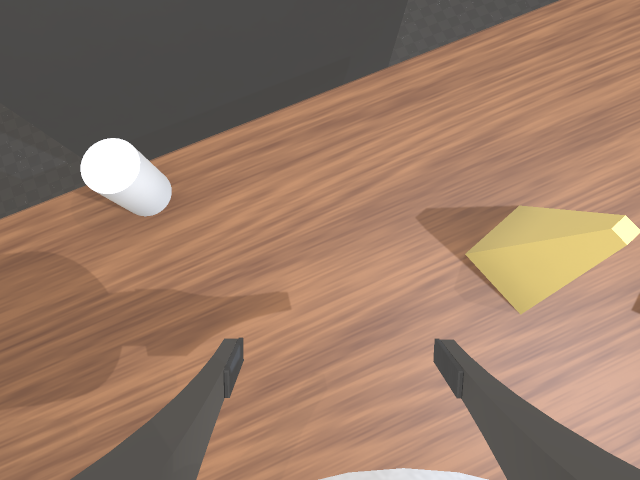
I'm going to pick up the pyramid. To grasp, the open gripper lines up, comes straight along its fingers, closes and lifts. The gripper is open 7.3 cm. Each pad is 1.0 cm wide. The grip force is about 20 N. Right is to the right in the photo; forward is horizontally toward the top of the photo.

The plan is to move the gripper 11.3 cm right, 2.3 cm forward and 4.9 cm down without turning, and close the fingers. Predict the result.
A finger catches its edge, and pushes it aside.
